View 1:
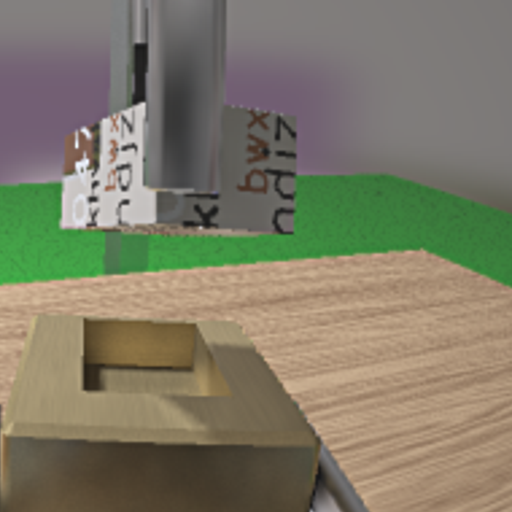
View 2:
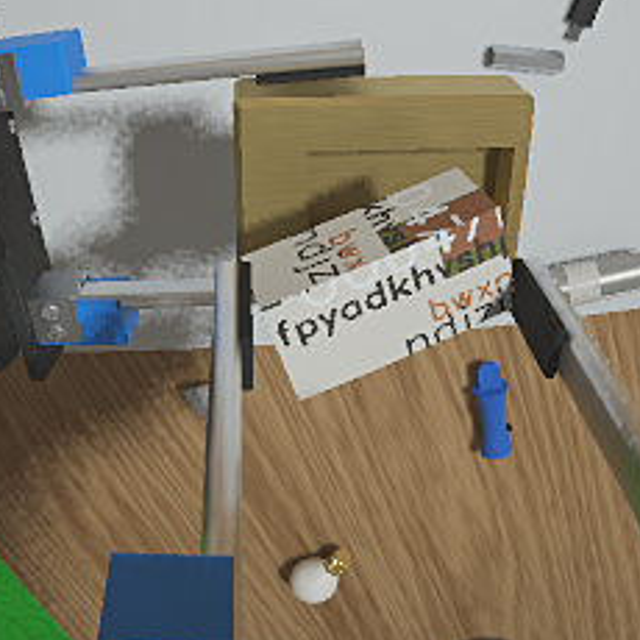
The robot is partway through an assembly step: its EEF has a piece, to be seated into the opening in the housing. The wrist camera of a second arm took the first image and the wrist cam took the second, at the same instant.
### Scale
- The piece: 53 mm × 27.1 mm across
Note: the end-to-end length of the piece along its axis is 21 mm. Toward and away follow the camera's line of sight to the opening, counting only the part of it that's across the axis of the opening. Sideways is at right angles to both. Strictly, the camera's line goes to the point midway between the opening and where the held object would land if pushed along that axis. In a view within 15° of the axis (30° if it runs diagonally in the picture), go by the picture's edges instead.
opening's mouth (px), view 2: (410, 201)
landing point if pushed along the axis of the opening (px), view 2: (350, 203)
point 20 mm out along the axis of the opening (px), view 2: (426, 235)
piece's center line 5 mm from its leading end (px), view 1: (164, 205)
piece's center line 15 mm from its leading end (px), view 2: (387, 293)
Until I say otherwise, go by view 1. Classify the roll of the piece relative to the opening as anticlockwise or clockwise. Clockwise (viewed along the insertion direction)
anticlockwise
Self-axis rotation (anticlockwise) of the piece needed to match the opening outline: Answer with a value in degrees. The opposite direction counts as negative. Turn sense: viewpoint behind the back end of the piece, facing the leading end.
-18
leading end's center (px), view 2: (366, 259)
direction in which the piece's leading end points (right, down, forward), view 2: [-0.18, -0.36, 0.92]
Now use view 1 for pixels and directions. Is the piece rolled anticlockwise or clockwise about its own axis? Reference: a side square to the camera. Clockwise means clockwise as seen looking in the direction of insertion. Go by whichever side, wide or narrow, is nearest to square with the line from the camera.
anticlockwise
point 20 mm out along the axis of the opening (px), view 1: (153, 266)
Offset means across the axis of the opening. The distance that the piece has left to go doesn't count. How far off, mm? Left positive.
-1.7 mm
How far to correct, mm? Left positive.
1.7 mm
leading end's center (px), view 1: (163, 230)
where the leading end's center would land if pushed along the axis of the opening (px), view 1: (153, 375)
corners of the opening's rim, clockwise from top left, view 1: (83, 318), (195, 323), (233, 396), (82, 391)
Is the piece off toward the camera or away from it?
toward
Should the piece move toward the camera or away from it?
away
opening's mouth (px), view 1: (147, 352)
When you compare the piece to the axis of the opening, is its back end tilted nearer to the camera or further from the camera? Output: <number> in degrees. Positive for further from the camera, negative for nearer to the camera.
+10
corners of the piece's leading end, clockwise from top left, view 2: (240, 256), (456, 167), (478, 260), (278, 345)
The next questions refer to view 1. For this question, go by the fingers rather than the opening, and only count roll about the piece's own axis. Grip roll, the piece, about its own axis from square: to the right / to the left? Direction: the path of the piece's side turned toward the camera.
right
